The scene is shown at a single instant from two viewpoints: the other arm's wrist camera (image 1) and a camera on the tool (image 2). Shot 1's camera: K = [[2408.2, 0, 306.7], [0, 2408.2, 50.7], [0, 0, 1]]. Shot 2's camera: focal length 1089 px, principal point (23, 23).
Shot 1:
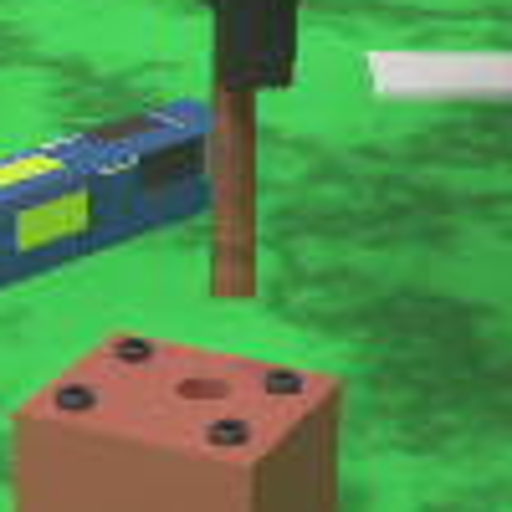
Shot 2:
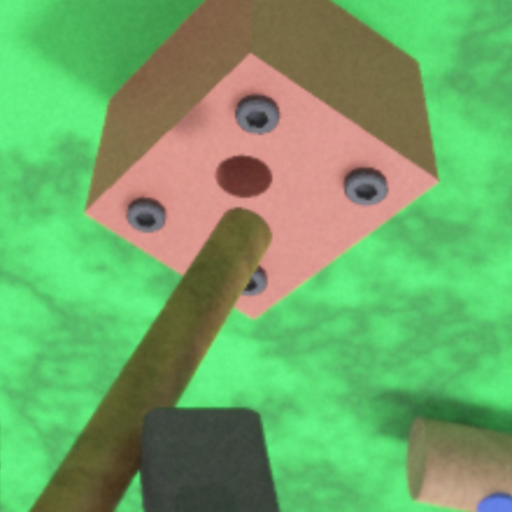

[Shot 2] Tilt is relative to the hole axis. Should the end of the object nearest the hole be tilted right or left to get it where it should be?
left
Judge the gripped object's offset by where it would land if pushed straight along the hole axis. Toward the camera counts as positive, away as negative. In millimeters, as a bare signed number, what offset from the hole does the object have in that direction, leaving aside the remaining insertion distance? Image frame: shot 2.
3
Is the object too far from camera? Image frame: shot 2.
No
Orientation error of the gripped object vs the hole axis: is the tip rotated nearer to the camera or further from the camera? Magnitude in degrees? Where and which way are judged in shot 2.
further, 4°
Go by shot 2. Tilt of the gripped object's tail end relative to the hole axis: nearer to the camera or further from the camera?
nearer
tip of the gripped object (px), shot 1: (231, 298)
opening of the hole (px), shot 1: (203, 388)
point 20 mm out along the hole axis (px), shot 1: (205, 235)
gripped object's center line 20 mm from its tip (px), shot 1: (233, 132)
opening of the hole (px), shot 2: (243, 176)
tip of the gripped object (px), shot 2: (246, 230)
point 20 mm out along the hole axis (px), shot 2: (237, 310)
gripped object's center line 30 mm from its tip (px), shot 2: (115, 441)
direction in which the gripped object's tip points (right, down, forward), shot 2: [0.51, -0.45, 0.73]
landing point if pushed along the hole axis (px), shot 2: (249, 155)
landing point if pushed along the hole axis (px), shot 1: (229, 388)
